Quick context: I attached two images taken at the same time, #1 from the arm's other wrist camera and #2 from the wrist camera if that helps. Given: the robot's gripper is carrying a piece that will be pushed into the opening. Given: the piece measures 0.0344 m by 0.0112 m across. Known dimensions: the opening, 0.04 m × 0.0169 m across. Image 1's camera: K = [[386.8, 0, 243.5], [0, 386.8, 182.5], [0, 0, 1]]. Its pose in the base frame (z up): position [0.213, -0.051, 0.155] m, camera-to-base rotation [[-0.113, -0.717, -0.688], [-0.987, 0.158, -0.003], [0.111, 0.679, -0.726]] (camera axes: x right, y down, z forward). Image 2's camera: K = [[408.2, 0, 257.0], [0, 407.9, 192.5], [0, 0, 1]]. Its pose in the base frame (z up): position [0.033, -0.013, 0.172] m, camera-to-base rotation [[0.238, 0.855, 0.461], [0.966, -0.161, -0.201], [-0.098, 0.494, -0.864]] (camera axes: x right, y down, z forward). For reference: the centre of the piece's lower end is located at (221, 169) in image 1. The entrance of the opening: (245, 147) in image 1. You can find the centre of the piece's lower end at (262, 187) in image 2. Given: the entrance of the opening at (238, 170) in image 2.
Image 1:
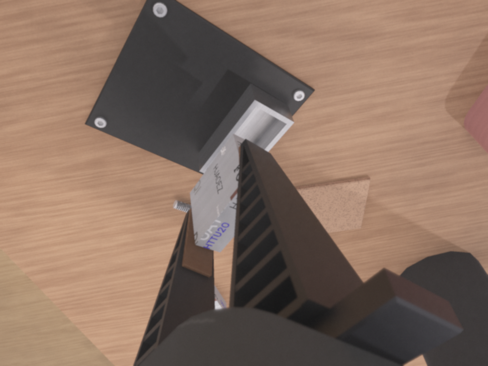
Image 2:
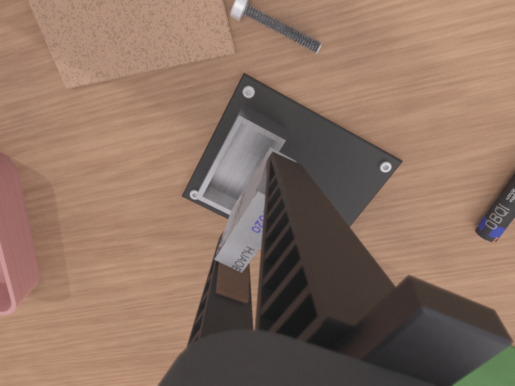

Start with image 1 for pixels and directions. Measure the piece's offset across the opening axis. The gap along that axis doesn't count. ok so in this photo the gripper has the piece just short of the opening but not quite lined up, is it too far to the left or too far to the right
too far to the left

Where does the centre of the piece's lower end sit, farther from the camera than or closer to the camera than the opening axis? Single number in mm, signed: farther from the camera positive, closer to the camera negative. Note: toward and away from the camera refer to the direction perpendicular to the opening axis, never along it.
-1.9

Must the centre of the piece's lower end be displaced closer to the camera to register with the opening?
no

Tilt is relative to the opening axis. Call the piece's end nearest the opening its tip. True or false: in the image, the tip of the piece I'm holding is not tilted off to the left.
False

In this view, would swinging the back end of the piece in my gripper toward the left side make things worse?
No

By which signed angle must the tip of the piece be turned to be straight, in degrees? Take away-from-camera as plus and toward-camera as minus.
-2.9°

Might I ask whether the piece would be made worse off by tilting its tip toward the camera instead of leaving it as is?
No
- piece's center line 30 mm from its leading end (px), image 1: (232, 219)
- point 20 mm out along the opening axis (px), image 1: (250, 177)
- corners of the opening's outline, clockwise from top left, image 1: (256, 106), (286, 123), (235, 182), (206, 169)
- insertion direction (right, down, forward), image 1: [-0.11, -0.68, 0.73]
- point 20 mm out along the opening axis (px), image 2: (231, 193)
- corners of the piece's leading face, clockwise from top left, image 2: (270, 147), (296, 161), (255, 222), (231, 210)
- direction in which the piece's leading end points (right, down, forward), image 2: [0.15, -0.54, 0.82]
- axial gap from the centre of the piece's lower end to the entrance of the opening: 14.7 mm
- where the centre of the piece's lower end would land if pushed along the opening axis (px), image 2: (265, 170)
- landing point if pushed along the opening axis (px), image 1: (219, 148)

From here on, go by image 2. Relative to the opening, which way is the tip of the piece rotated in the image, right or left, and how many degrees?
Right, 2.3 degrees

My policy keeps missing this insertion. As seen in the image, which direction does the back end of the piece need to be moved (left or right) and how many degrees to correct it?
Right, 2.3 degrees
